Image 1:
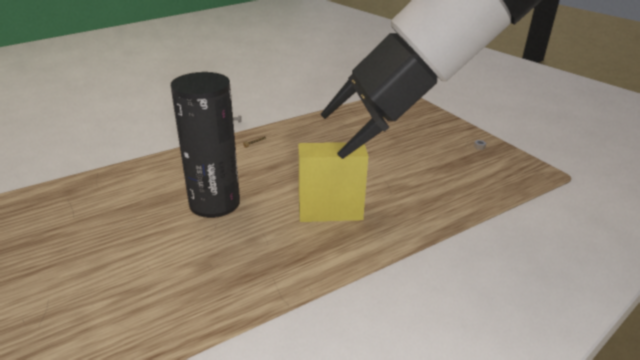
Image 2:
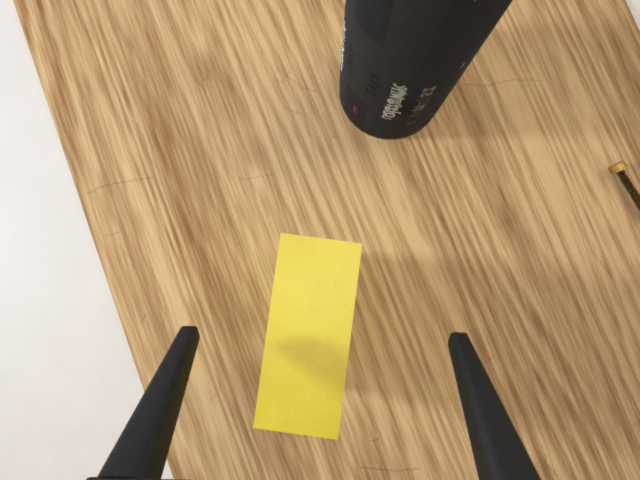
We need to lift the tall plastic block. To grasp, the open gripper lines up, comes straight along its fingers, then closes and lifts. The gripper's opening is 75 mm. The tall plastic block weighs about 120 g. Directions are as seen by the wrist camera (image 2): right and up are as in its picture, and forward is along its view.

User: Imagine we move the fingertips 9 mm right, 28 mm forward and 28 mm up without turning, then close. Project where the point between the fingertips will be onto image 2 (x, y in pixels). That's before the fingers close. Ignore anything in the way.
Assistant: (346, 240)

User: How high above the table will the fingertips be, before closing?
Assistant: 62 mm

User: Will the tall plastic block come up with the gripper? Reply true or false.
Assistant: true

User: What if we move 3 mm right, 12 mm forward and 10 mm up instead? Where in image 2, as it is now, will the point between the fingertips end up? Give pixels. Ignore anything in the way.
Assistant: (332, 296)

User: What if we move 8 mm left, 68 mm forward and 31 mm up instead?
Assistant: (304, 233)

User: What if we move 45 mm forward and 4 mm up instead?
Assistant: (322, 301)

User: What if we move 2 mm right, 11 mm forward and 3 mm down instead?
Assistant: (328, 338)

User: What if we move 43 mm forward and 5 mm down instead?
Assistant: (322, 324)

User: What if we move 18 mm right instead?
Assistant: (383, 335)

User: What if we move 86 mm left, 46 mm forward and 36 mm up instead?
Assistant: (109, 221)
